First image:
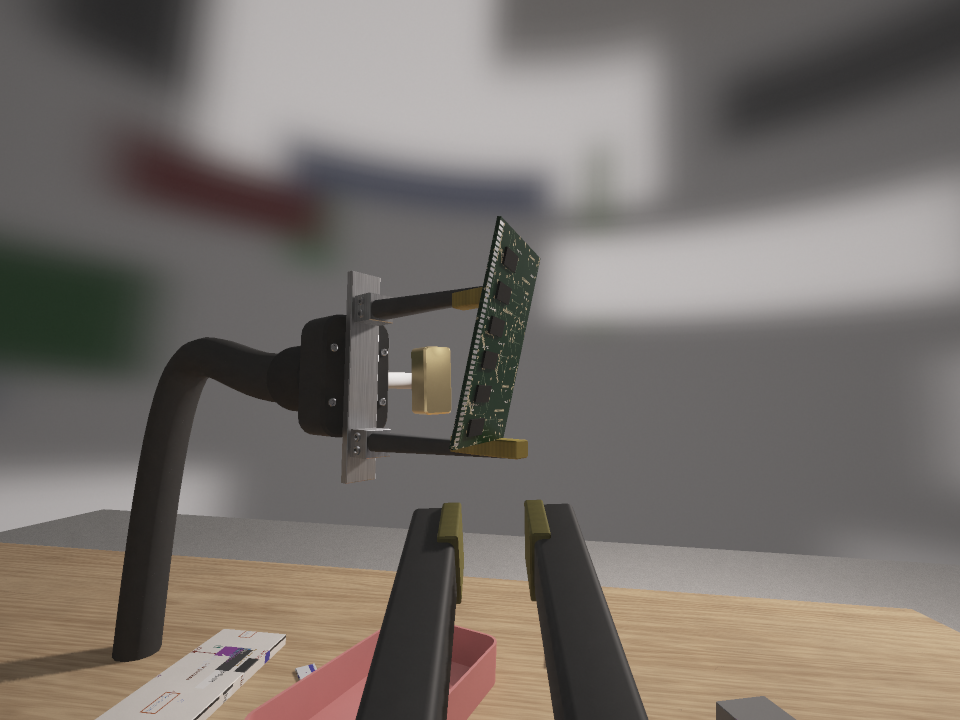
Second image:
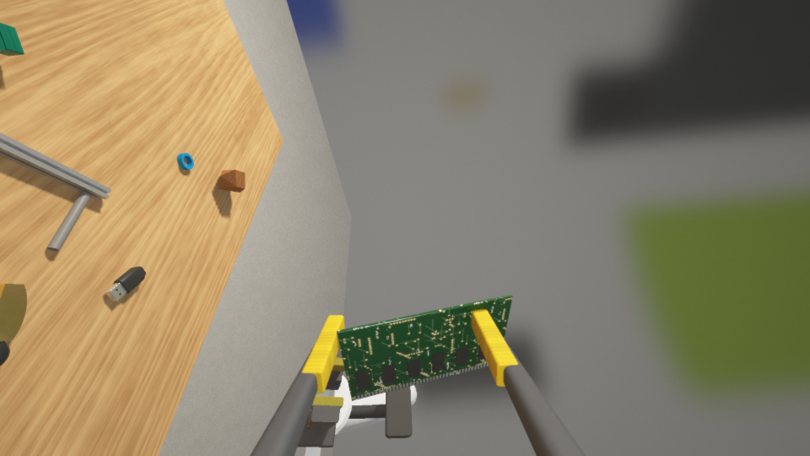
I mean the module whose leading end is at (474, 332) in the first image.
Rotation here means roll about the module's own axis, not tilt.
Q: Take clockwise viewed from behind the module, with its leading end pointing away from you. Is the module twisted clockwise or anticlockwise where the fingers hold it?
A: Anticlockwise
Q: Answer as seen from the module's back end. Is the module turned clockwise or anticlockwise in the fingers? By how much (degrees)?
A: Anticlockwise, 12.3°
